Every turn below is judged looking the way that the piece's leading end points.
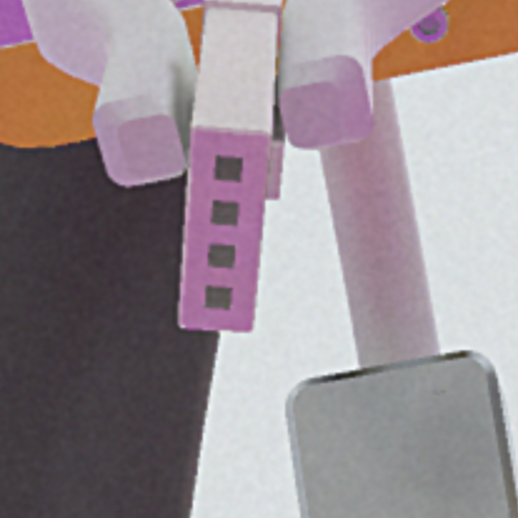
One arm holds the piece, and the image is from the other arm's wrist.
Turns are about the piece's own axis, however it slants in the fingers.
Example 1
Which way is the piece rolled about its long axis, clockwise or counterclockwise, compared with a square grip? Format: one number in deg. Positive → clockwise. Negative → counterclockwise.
-18
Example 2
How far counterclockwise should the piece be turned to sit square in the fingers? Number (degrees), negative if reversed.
-18
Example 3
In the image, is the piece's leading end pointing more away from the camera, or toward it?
toward
